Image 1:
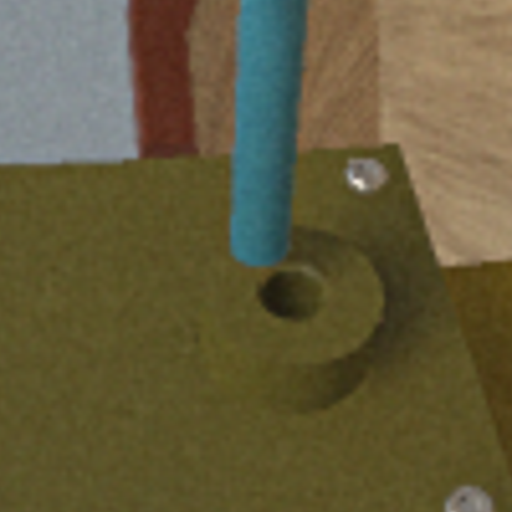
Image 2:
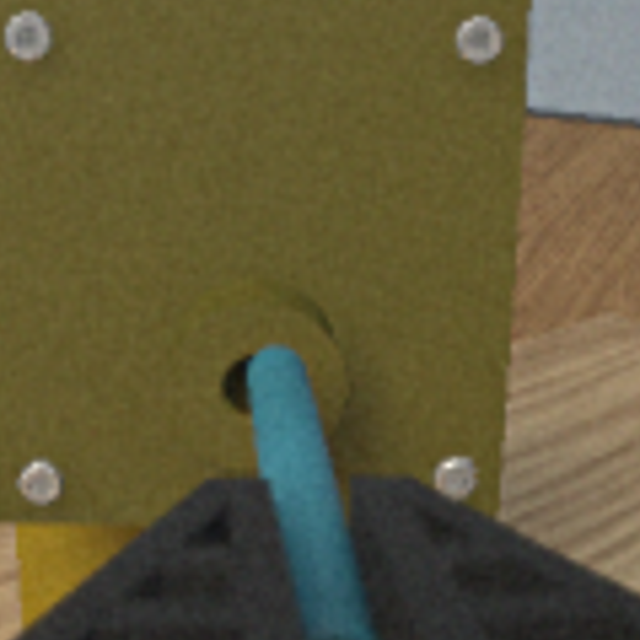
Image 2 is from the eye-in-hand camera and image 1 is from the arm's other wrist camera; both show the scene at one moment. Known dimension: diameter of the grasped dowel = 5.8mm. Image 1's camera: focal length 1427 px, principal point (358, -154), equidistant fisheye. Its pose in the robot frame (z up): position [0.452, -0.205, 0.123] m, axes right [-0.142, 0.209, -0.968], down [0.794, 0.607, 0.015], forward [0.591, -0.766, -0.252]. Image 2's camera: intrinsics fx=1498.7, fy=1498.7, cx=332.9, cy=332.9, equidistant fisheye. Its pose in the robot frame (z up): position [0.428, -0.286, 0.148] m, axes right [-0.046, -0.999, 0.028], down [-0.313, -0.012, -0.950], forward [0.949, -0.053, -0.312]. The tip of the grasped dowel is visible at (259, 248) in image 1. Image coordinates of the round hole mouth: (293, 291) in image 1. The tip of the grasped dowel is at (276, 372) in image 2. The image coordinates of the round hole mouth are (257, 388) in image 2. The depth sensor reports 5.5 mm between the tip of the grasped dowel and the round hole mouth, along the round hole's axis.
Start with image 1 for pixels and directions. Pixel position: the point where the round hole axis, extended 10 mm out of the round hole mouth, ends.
(303, 229)
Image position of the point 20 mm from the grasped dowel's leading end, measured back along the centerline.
(267, 109)
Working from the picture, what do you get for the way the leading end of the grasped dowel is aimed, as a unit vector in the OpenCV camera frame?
[-0.08, 0.82, 0.57]
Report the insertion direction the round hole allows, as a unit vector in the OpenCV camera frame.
[-0.13, 0.83, 0.55]
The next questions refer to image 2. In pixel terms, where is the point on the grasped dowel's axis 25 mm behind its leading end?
(294, 461)
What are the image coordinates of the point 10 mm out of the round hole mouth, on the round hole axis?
(262, 425)
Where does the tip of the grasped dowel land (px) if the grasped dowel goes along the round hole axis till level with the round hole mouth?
(273, 354)
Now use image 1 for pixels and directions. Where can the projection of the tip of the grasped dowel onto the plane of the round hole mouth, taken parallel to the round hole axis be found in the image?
(255, 282)
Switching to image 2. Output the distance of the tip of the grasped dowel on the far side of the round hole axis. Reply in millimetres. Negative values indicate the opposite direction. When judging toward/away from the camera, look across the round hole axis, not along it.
-3
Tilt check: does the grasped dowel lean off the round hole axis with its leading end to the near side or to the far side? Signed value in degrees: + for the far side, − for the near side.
3
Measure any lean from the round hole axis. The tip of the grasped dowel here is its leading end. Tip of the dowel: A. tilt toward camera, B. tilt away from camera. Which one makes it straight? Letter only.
A
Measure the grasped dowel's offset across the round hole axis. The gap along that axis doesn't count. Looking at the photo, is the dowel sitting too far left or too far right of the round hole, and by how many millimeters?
Too far right, 2 mm
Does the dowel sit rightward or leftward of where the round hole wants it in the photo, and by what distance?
Rightward, 2 mm
